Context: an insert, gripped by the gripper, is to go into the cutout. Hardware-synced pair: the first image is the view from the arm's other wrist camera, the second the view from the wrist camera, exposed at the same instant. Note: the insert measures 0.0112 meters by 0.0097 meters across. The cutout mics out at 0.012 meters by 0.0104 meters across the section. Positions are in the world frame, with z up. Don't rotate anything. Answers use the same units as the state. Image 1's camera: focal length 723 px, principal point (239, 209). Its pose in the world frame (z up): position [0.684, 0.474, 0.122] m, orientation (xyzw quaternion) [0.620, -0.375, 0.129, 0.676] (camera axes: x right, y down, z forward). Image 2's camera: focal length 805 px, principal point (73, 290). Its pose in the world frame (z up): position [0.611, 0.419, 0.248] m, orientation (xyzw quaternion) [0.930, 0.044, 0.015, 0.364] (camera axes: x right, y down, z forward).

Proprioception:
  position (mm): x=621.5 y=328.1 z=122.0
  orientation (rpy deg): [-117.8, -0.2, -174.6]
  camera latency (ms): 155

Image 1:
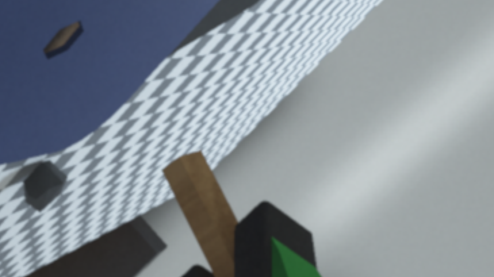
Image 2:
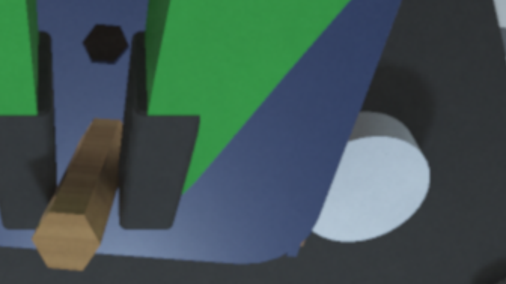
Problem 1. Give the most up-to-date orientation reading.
[-117.8, -0.2, -174.6]
